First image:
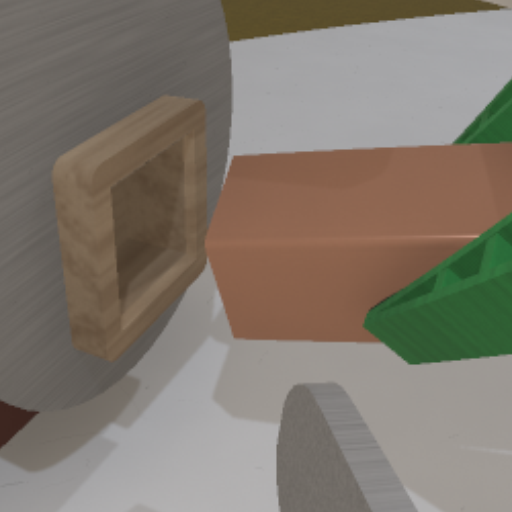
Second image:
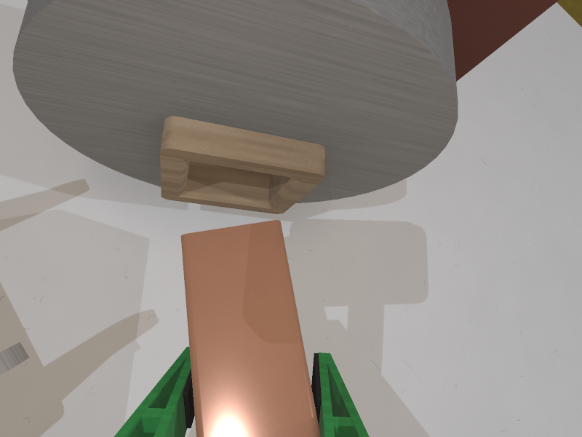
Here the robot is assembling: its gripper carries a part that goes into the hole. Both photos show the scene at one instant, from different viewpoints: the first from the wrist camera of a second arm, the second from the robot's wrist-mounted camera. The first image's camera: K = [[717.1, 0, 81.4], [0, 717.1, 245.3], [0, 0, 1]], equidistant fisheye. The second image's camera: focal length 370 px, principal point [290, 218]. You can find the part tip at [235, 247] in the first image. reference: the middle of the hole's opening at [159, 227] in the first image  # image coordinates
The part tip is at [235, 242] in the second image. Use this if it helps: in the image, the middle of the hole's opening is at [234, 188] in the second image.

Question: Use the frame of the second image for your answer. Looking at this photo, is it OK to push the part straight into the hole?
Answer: Not yet. Tilt the part's tail end 12° to the left and 9° further from the camera, pivoting on its tip. Twist it 15° clockwise, as seen from its tail end. Shift the part 1.8 mm to the left and 1.7 mm nearer to the camera. Then guide it straight in.
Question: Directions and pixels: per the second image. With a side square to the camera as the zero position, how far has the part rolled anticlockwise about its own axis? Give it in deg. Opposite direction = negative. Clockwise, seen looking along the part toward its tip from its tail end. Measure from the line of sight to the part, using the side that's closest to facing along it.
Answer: 3
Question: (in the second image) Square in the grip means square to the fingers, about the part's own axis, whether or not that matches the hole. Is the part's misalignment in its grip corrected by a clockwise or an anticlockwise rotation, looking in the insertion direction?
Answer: Anticlockwise
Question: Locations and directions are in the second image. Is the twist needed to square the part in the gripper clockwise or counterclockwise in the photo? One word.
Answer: counterclockwise
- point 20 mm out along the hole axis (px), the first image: [238, 247]
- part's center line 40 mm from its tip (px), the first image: [418, 244]
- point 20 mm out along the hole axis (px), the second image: [229, 246]
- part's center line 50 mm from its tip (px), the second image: [257, 408]
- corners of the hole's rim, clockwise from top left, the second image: [189, 163], [294, 180], [267, 207], [184, 195]
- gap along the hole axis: 18.3 mm
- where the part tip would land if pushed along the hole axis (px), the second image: [239, 190]
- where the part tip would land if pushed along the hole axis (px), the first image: [164, 229]
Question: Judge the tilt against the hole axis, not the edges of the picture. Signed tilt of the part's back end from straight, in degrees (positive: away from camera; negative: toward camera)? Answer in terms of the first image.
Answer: +3°
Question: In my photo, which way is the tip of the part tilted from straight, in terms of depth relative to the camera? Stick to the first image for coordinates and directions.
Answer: Toward the camera
